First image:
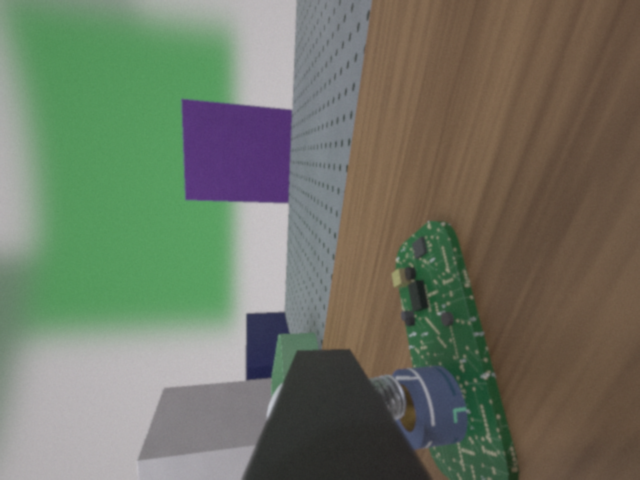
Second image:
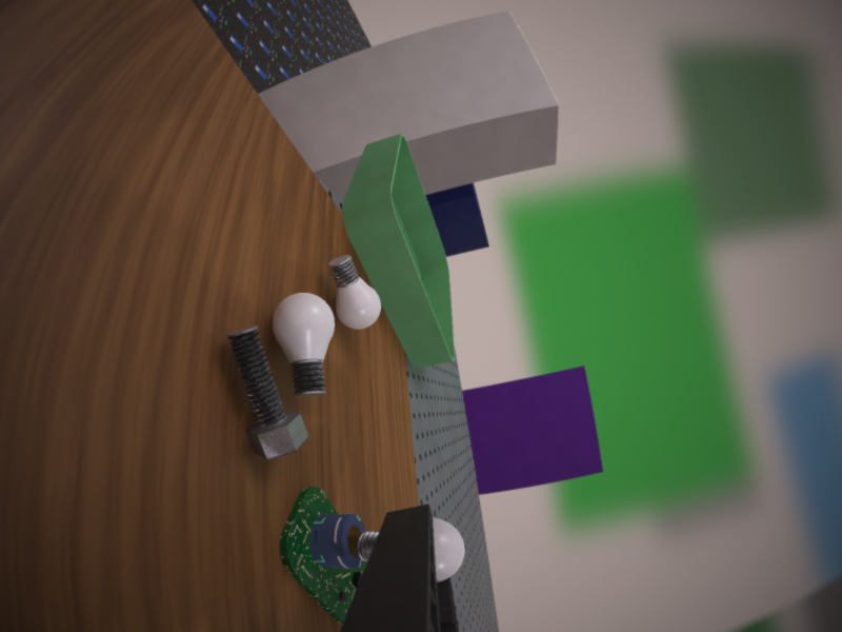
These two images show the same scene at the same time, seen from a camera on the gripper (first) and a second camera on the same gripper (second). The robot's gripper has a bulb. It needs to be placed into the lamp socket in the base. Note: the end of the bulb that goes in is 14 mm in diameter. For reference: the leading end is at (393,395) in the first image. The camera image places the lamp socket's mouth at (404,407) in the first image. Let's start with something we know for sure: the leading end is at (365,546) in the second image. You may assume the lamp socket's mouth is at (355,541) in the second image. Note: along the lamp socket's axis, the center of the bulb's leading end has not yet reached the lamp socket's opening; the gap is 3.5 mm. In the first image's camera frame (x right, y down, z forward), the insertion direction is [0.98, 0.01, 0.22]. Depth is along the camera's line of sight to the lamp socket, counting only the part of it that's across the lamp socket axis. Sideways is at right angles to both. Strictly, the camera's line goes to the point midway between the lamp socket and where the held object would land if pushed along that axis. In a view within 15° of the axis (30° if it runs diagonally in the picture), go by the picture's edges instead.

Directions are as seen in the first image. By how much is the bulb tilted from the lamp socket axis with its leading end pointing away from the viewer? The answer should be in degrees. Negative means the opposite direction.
10
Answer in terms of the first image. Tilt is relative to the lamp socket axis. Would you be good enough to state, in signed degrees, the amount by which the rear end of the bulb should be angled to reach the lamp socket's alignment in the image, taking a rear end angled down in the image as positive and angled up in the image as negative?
-7°
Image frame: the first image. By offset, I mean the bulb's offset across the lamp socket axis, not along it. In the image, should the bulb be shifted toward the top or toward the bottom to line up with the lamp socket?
Toward the bottom
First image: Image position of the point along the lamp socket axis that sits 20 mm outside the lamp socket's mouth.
(348,414)
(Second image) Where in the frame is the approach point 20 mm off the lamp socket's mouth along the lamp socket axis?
(399,539)
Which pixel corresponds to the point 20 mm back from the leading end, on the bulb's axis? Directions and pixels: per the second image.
(406,549)
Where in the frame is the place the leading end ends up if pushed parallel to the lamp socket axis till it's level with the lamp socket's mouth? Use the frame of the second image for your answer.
(358,546)
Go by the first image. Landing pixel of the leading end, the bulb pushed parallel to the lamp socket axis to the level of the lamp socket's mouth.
(403,394)
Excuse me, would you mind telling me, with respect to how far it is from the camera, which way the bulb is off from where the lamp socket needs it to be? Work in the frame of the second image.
Too far from the camera
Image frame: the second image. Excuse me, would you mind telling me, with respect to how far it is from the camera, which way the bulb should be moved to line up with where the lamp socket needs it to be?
Nearer the camera
